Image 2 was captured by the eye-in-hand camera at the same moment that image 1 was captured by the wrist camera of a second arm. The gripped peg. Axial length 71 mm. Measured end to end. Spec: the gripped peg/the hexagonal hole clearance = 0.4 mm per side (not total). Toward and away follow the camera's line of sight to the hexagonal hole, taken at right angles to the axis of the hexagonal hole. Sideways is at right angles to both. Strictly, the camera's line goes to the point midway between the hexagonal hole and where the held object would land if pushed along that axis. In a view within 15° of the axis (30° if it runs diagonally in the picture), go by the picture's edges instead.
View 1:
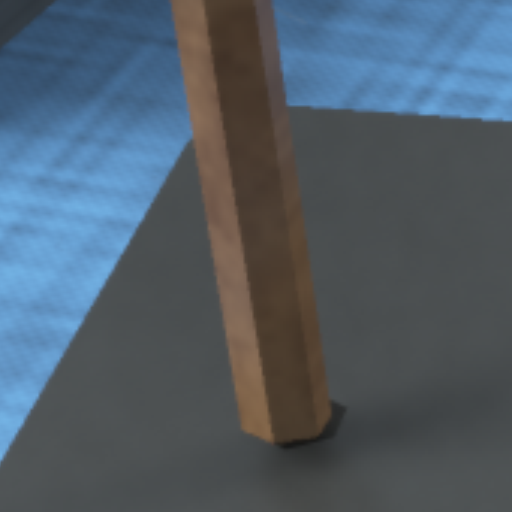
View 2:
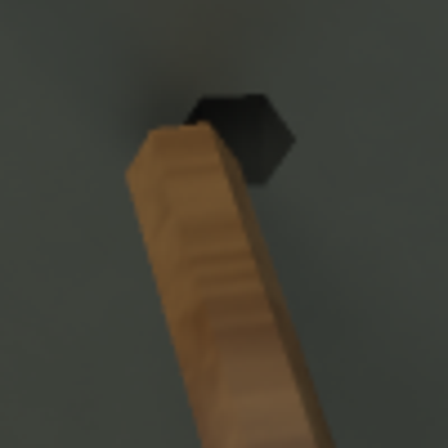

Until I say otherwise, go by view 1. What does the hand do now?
Swing the gripped peg's back end 4 deg to the left and 9 deg toward the viewer, pivoting on its tip. Shift the gripped peg 1.1 mm to the right and 3.5 mm away from the viewer. Then slide it straight in.

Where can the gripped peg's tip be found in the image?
[287, 425]

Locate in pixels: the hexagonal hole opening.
[299, 419]

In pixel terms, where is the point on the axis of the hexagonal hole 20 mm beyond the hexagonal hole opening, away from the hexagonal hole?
[253, 223]

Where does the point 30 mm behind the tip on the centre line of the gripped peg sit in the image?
[235, 87]

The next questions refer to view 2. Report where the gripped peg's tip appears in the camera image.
[180, 164]

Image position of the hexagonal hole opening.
[234, 141]

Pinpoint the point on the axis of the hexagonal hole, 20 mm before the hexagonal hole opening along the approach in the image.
[241, 320]

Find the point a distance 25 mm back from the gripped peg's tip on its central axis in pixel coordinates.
[252, 395]

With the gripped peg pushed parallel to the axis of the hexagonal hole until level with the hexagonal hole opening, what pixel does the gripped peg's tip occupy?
[180, 147]

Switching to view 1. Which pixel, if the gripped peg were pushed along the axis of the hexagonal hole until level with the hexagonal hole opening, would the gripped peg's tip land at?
[292, 445]

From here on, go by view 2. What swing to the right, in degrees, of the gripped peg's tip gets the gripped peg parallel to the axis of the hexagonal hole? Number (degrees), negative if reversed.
10

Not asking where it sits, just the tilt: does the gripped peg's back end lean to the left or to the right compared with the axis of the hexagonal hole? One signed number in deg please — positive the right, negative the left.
10
